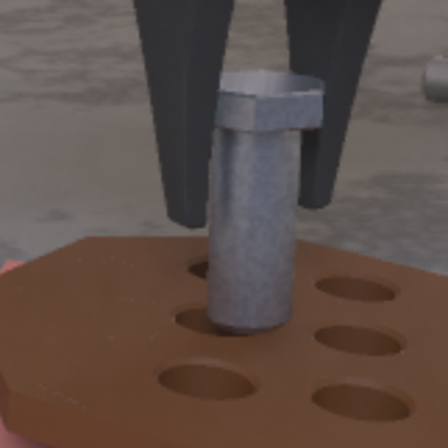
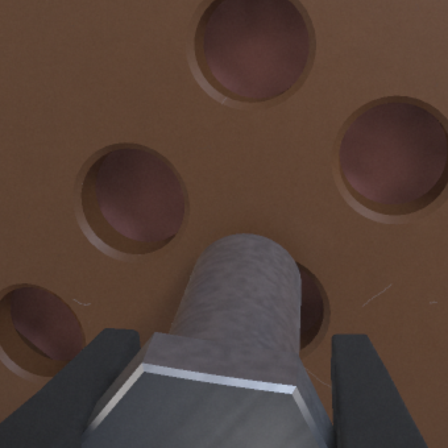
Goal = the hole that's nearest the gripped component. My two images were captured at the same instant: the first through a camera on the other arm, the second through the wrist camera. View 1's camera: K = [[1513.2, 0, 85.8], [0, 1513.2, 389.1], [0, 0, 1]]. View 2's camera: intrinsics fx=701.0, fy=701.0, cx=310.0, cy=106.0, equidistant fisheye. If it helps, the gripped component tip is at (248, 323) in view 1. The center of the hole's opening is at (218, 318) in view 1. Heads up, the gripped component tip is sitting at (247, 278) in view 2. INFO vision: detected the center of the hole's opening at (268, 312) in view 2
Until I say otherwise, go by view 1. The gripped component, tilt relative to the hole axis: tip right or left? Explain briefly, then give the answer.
Tip at (248, 323)
30 mm back along its center line: (255, 164)
If it were straight, that would be at (270, 166)
The difference has a component of 14.9 px left
At about 5.66 px/mm, that's 14.9 / 5.66 = 2.6 mm
Its back end leans asin(2.6 / 30) = 5° that way, so its tip points right
Final answer: right
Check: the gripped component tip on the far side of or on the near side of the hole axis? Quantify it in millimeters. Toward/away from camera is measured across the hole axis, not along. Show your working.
View 1: tip at (248, 323), hole at (218, 318)
View 2: tip at (247, 278), hole at (268, 312)
Let g be the gap along the axis, d the offset away from view 1's camera, and s the offset to the right in view 1
s ≈ 5.7 mm
In view 1 it looks -0.3 mm out along the axis: 0.94 g + 0.34 d = -0.3
In view 2 it looks -3.9 mm out along the axis: 0.41 g + 0.85 d - 0.34 s = -3.9
Solving: g = 0.6 mm, d = -2.6 mm
Final answer: near side, 2.6 mm
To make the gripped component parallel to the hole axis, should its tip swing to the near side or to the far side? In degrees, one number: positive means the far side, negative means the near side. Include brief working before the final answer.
If it were straight, the gripped component would be seen about 70° from end-on
It's seen about 71° from end-on
Its back end leans 71 - 70 = 1° to the far side, so its tip points to the near side
Final answer: +1
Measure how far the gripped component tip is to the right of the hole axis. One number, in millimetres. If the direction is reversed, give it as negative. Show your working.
Tip at (248, 323), hole at (218, 318)
Gap along the axis ≈ 0.7 mm
Pushed straight in, it lands at (248, 327)
Its miss has a component of 30.7 px right
Scale that way ≈ 5.39 px/mm
Offset = 30.7 / 5.39 = 5.7 mm
Final answer: +5.7
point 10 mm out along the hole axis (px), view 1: (225, 268)
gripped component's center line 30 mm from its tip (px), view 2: (224, 392)
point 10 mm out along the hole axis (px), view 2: (260, 340)
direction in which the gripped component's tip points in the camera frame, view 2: [0.00, -0.18, 0.98]
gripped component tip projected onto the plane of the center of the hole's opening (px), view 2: (248, 277)
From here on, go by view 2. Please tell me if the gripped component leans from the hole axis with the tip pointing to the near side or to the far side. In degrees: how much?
near side, 3°
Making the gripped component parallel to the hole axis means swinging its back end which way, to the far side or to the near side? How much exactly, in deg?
near side, 3°
